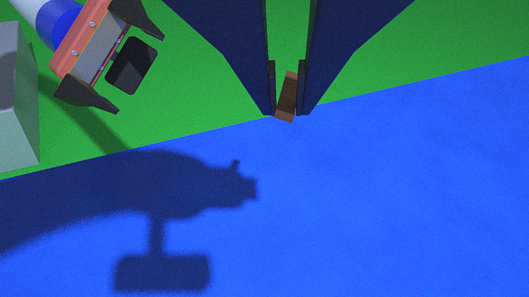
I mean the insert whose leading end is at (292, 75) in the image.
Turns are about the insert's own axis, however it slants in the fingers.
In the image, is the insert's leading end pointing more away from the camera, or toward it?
Away
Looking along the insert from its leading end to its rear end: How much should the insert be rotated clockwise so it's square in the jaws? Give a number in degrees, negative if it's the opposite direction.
18
